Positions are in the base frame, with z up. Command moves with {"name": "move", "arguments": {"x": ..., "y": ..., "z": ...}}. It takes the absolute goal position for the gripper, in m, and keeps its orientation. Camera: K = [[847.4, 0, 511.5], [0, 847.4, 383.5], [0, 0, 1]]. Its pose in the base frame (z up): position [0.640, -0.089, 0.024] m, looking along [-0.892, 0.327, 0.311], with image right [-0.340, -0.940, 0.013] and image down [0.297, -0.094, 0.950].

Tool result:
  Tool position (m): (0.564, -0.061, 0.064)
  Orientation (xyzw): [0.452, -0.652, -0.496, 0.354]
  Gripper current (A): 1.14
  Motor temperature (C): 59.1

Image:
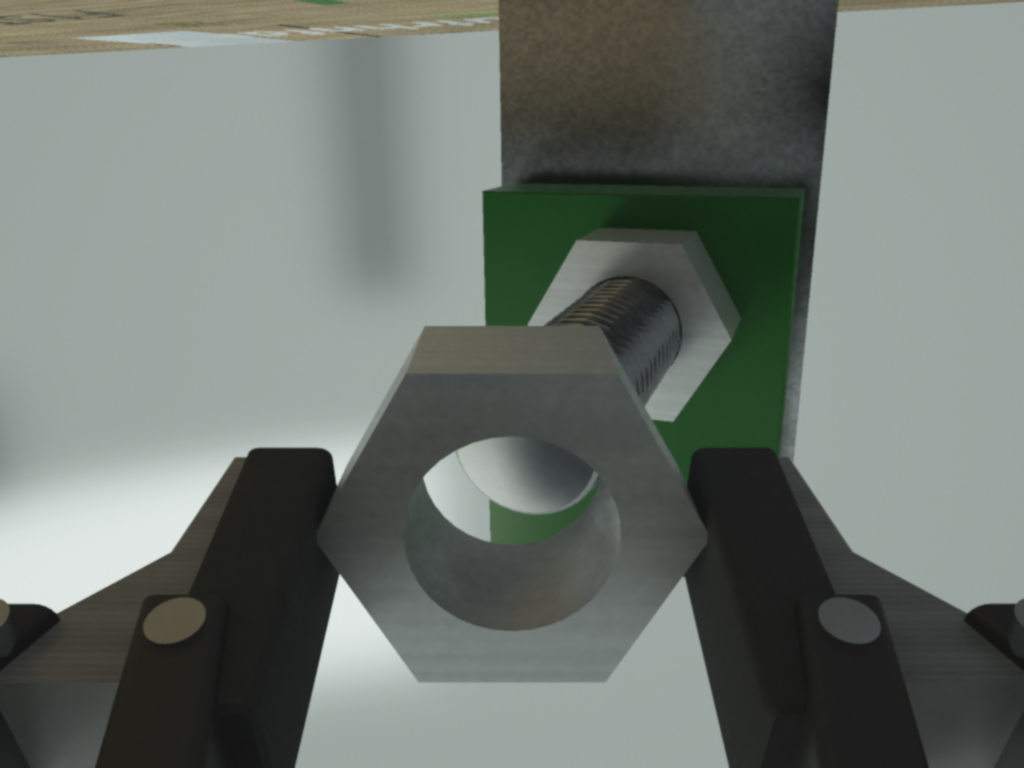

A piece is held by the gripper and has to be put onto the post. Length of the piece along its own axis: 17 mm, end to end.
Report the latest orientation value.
[0.452, -0.652, -0.496, 0.354]

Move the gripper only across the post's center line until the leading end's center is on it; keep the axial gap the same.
{"name": "move", "arguments": {"x": 0.564, "y": -0.060, "z": 0.065}}

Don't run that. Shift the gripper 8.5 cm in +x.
{"name": "move", "arguments": {"x": 0.649, "y": -0.061, "z": 0.064}}
